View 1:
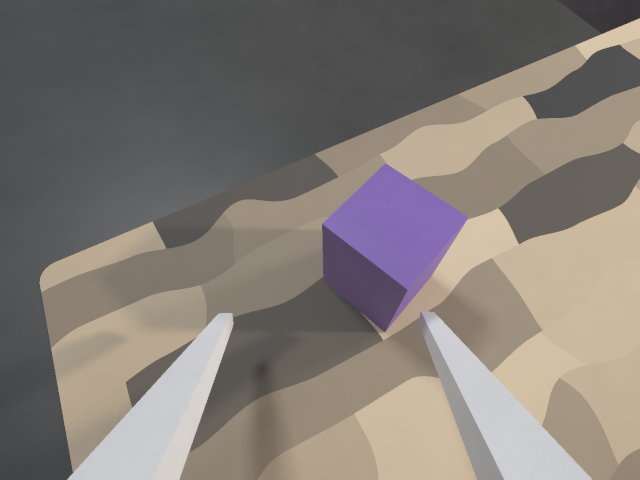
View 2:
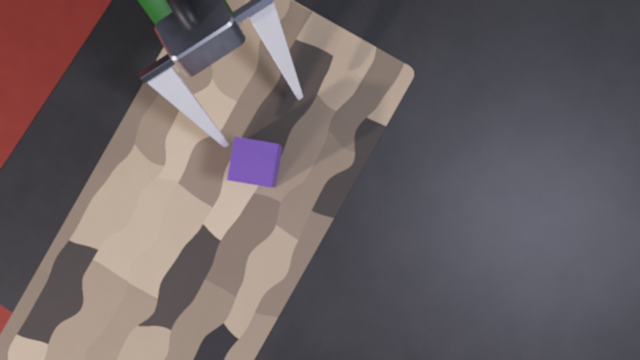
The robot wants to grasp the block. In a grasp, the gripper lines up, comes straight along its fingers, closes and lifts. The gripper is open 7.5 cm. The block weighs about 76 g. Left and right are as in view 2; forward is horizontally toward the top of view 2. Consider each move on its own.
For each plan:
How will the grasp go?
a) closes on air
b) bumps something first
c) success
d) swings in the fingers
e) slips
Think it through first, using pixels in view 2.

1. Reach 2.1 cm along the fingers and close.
Open fingertips: [240, 158] and [307, 115]
Their height above the table: 1.5 cm
Way in: a finger hits the block at [237, 155].
Answer: b

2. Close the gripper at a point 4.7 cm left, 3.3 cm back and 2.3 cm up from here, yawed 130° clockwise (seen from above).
Open fingertips: [201, 198] and [213, 113]
Their height above the table: 5.2 cm
Way in: clear.
Between the pads: nothing. They close 0.7 cm to the side of it.
Answer: a

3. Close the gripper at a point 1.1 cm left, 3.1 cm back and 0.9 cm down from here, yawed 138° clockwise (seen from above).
Open fingertips: [241, 194] and [262, 116]
Their height above the table: 2.0 cm
Way in: clear.
The fingers overlap it by 3.8 cm from their tips.
Width at the pads: 3.8 cm
Once gripped, the pads press on it head-on.
Weight: about 76 g
Center of mass: [256, 163]
The pads can hold that.
Answer: c

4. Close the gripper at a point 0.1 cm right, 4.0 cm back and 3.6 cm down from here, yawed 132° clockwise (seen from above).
Open fingertips: [261, 204] and [273, 127]
Their height above the table: -0.7 cm
Way in: a finger hits the table at [285, 129].
Answer: b

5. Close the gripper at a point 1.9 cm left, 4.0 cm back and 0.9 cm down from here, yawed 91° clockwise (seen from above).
Open fingertips: [221, 131] and [264, 200]
Their height above the table: 2.0 cm
Way in: clear.
The fingers overlap it by 5.3 cm from their tips.
Width at the pads: 5.3 cm
Once gripped, the pads press on it head-on.
Weight: about 76 g
Center of mass: [256, 163]
The pads can hold that.
Answer: c

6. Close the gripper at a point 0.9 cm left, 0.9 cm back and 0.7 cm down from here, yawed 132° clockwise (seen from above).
Open fingertips: [247, 171] and [261, 91]
Their height above the table: 2.2 cm
Way in: a finger hits the block at [272, 180].
Answer: b
